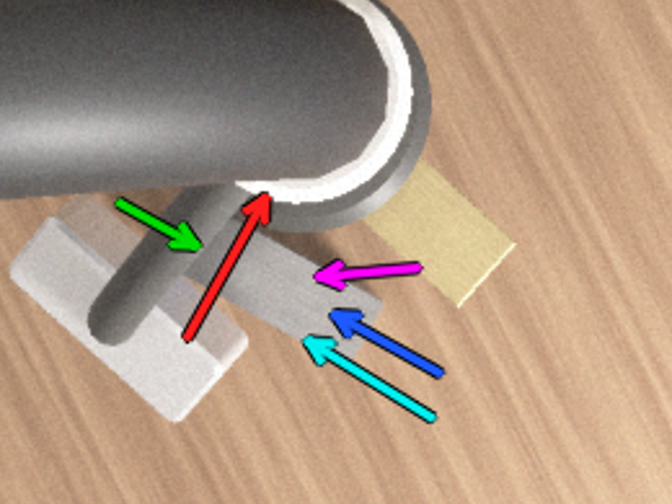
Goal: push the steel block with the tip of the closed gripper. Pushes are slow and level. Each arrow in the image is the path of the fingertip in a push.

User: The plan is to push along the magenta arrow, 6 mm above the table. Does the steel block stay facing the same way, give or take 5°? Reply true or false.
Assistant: false
